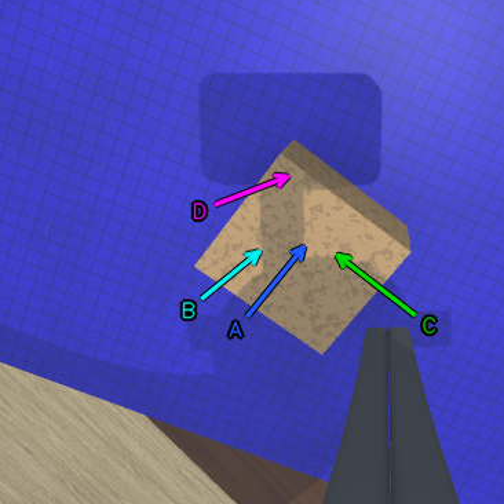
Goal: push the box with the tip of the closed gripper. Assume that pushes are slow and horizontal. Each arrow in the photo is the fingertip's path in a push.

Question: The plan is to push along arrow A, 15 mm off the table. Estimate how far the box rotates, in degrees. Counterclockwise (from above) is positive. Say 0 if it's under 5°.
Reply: 0
